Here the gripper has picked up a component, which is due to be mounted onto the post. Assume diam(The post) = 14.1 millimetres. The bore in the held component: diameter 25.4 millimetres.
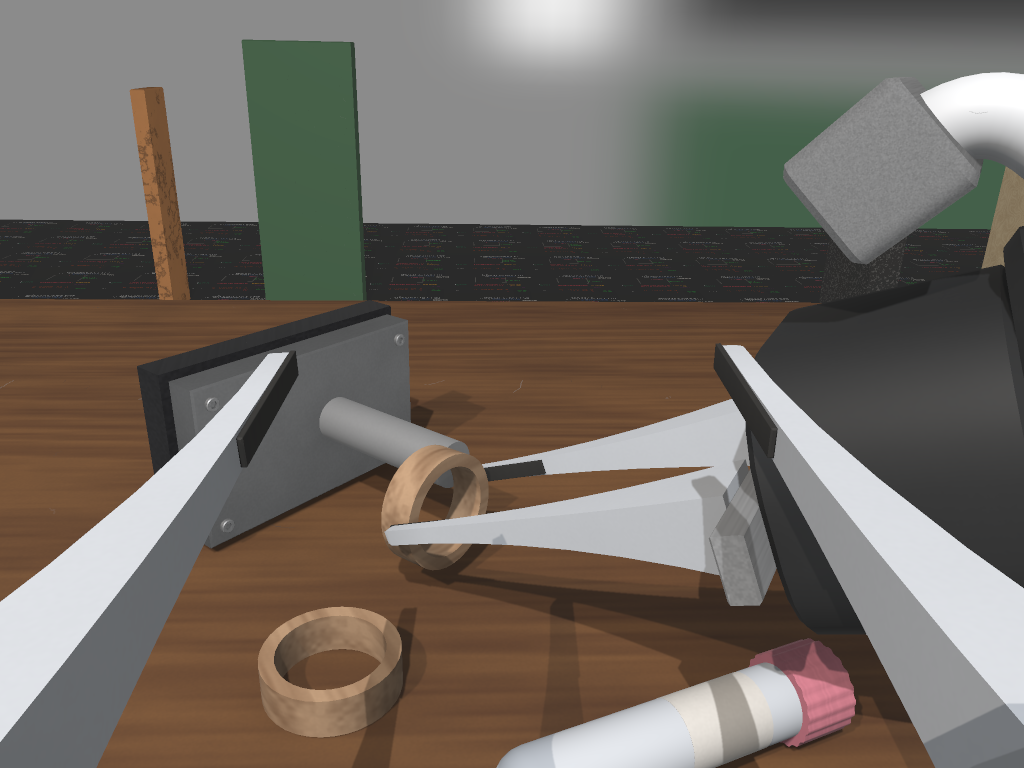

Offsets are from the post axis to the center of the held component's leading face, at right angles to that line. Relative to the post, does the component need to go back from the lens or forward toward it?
Back from the lens, 9 mm.

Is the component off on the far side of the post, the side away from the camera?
No

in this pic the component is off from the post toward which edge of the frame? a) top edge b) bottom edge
b

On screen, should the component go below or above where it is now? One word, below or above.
above

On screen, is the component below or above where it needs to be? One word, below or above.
below

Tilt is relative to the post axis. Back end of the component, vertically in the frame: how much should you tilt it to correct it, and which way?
2°, down

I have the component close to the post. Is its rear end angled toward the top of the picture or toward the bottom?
Top

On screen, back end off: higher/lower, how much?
Higher, 2°
